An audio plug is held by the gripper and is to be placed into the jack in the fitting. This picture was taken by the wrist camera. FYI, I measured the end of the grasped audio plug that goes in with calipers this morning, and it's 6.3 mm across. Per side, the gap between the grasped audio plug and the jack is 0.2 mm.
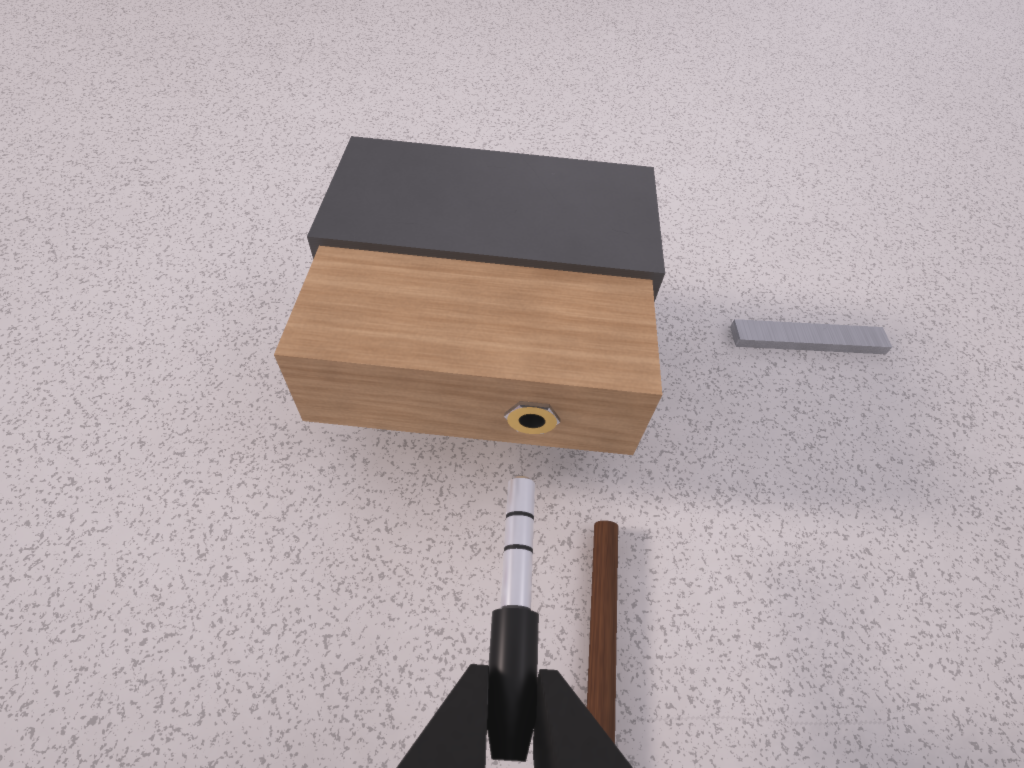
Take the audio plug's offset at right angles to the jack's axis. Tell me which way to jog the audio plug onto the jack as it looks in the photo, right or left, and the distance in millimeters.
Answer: Right, 1.4 millimeters
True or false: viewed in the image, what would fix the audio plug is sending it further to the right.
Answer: True
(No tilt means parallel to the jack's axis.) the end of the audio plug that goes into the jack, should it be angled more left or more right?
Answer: right
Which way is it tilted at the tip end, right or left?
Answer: left
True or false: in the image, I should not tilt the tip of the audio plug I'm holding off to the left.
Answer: True
